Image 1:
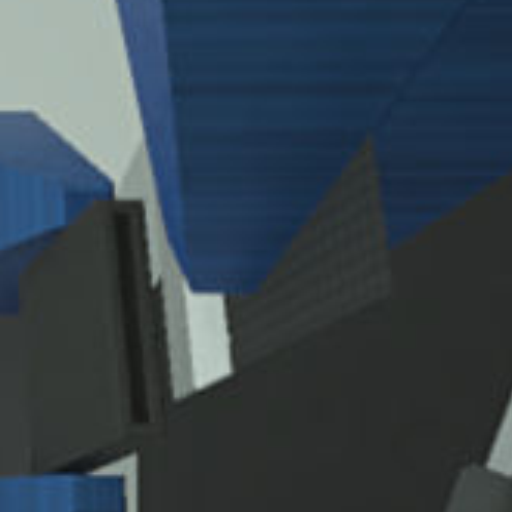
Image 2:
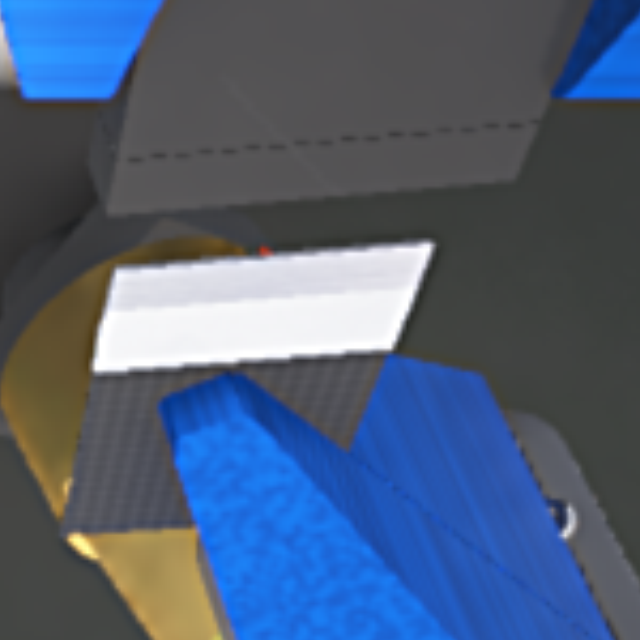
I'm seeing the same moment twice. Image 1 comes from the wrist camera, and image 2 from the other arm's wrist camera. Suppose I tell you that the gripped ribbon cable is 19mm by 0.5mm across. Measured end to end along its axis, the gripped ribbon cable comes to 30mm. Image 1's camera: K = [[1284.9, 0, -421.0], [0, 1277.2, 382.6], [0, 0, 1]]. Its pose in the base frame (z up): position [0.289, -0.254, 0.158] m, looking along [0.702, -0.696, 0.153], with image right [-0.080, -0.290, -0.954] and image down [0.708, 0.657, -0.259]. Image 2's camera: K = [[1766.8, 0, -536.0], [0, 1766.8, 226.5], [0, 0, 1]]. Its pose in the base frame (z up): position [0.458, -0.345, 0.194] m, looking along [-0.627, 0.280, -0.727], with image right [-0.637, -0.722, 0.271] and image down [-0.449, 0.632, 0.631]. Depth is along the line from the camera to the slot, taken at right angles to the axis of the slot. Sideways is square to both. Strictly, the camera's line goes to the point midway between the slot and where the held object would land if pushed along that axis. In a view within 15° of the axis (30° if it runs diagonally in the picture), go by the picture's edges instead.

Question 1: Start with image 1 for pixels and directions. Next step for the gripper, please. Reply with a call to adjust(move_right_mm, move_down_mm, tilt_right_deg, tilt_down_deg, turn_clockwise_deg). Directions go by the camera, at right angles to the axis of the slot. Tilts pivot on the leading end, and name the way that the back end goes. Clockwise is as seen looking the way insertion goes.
adjust(0.0, 0.1, 0, 0, 0)

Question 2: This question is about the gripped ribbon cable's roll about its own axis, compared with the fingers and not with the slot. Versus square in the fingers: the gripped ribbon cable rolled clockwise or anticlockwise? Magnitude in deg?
0°

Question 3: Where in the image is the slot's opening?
(132, 315)

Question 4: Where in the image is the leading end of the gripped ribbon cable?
(165, 291)

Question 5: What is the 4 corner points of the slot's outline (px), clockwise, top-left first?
(115, 212), (130, 212), (150, 422), (135, 422)

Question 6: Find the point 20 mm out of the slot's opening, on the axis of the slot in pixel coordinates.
(237, 242)

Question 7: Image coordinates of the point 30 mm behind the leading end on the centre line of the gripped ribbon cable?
(367, 149)

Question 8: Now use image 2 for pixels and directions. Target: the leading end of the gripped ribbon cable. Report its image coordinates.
(271, 256)

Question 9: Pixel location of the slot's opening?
(294, 176)

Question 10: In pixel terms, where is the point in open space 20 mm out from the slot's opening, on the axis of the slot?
(231, 383)

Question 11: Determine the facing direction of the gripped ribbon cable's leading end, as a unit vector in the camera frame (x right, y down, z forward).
[-0.13, -0.68, -0.73]

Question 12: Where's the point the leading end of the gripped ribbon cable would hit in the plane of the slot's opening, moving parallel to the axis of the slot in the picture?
(295, 176)

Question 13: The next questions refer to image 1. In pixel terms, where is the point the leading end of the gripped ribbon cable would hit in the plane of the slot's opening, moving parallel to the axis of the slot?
(132, 314)

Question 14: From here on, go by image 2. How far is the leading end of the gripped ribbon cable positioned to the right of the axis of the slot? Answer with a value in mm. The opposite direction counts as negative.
0.1
